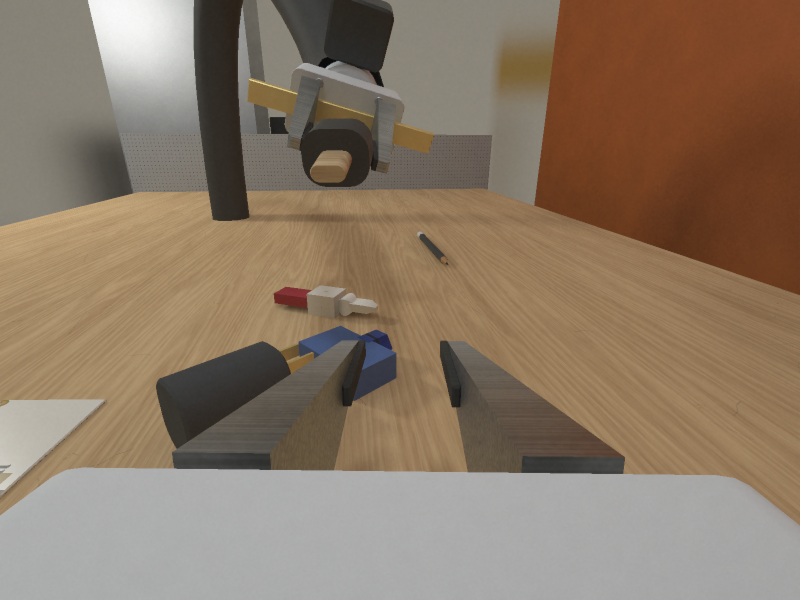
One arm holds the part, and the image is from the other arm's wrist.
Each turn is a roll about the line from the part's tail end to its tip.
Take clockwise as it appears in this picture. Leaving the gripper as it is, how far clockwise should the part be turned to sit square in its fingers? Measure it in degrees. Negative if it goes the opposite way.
17
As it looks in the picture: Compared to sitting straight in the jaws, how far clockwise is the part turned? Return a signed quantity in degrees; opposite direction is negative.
-17
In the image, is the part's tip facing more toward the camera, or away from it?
toward
